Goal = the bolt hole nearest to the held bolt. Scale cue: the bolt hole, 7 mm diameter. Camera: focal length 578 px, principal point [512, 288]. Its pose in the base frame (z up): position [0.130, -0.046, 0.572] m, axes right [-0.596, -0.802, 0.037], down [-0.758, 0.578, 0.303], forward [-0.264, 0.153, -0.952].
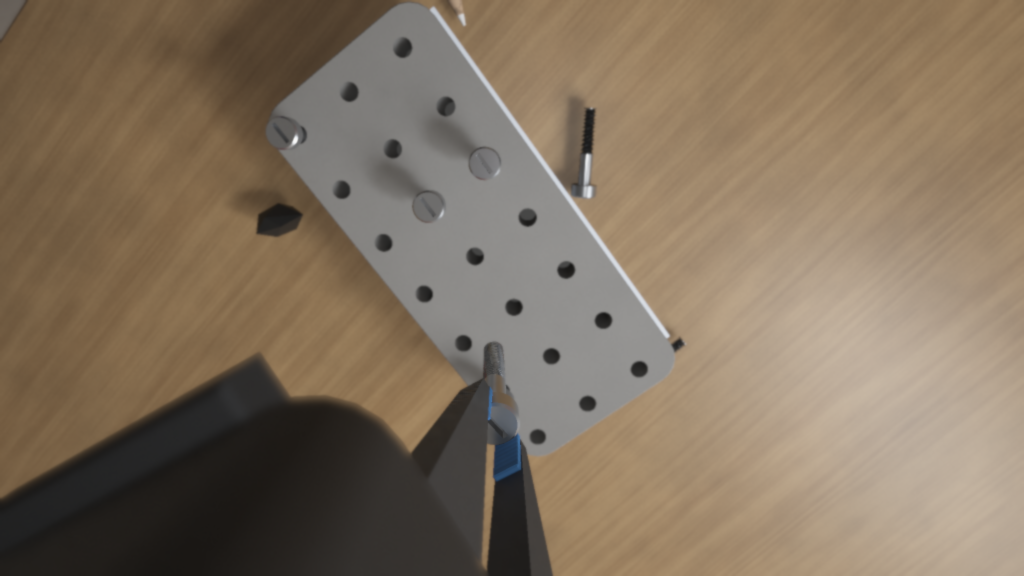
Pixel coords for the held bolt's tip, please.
[493, 350]

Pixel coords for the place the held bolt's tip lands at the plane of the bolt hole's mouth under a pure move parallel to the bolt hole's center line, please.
[502, 299]

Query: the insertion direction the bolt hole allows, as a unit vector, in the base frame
[-0.10, 0.00, -0.99]

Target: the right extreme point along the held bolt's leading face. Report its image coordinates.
[503, 349]

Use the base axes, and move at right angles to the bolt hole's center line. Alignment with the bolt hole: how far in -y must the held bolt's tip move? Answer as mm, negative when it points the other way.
1.9

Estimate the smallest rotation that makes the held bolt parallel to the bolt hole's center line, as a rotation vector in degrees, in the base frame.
[2, 8, 0]

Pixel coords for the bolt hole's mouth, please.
[513, 307]

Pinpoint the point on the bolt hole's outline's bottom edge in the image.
[513, 315]

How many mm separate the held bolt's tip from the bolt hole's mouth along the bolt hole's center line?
Hard to tell when looking along the axis: probably 50 to 73 mm. A side view would help.

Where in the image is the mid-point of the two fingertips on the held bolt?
[493, 417]

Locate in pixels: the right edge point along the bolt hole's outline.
[522, 307]

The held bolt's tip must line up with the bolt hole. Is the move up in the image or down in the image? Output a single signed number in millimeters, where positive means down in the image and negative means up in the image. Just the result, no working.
3.0

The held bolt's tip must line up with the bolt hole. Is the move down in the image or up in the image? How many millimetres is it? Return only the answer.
3.0 mm down

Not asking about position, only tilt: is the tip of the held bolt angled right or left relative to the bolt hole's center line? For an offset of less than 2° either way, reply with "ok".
Left

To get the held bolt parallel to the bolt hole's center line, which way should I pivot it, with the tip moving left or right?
Right

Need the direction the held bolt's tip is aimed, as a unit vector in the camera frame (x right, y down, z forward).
[-0.04, -0.35, 0.94]

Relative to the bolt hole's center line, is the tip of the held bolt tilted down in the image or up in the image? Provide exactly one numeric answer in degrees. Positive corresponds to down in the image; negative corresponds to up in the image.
-7.6

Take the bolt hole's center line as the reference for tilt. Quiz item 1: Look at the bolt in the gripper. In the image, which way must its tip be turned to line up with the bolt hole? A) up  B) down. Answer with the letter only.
B

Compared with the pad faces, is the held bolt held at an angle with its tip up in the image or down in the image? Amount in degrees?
8.4° up
